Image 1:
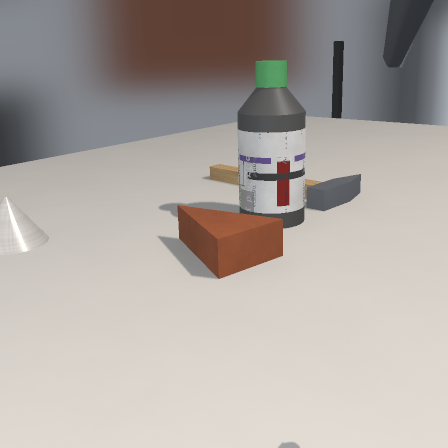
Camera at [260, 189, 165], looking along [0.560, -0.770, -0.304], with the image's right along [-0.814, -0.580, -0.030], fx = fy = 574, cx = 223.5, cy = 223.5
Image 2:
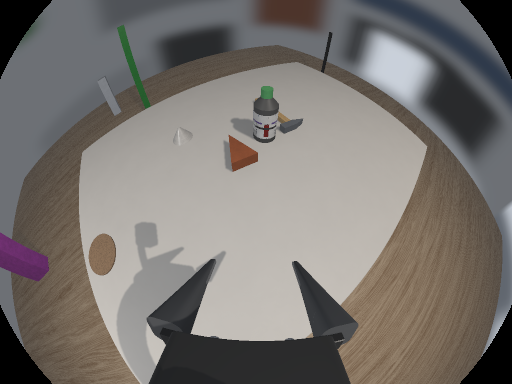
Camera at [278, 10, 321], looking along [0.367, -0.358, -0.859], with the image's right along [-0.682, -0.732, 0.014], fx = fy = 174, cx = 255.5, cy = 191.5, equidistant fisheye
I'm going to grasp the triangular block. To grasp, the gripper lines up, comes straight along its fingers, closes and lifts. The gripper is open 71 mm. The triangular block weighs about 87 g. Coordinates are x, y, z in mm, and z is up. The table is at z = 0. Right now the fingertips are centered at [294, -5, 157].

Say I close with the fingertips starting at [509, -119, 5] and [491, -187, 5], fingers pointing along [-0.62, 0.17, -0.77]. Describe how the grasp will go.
It's held firmly, and lifts cleanly.
